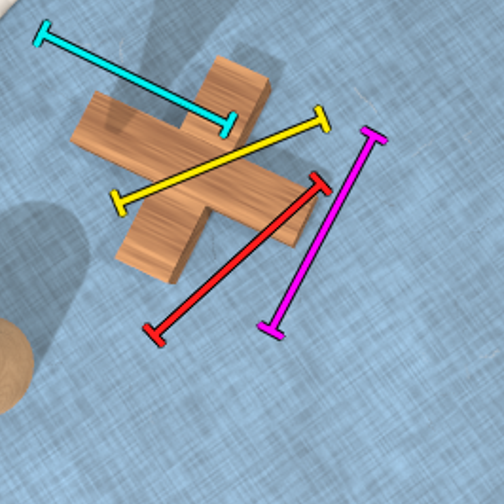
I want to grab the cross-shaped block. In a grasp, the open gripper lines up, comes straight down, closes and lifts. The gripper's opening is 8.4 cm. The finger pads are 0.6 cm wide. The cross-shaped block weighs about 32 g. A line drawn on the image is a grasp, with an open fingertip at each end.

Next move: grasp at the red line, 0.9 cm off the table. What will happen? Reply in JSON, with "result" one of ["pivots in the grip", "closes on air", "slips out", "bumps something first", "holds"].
{"result": "holds"}
